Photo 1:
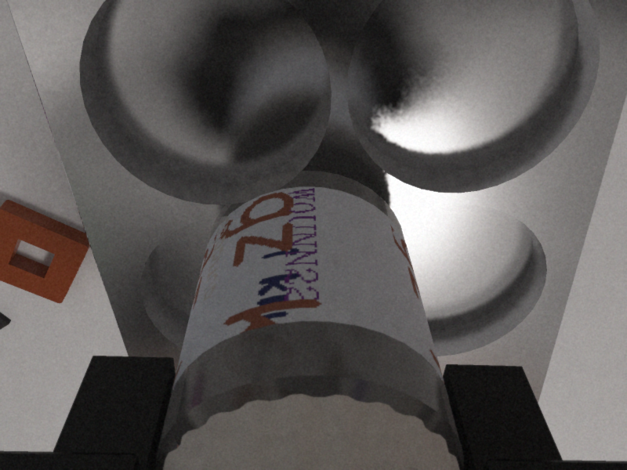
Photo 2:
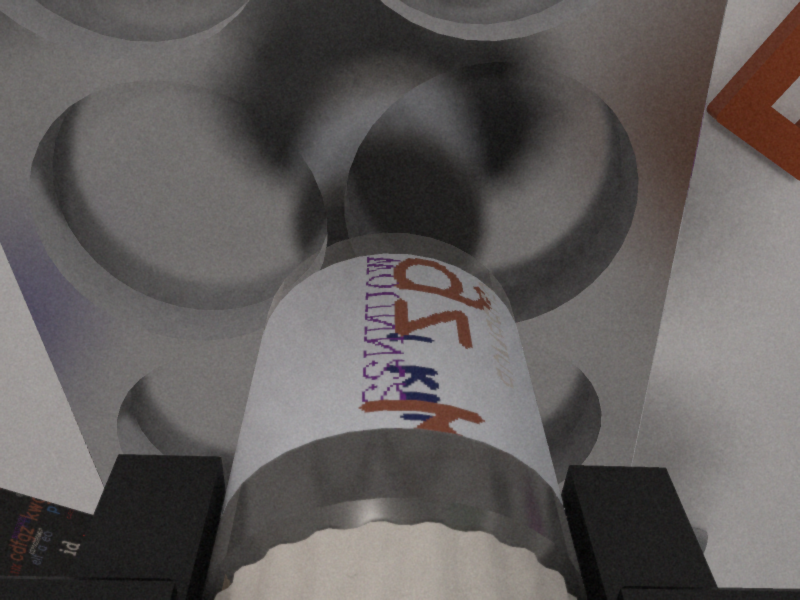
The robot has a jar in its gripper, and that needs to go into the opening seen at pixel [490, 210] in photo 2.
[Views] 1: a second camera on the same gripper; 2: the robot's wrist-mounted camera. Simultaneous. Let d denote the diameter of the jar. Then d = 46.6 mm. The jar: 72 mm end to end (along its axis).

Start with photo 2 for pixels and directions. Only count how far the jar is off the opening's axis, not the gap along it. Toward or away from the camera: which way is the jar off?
Away from the camera

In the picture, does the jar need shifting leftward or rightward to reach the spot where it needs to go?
It needs shifting rightward.

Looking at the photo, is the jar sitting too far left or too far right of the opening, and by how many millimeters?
Too far left, 21 mm

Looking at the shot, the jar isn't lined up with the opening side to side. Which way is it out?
Left
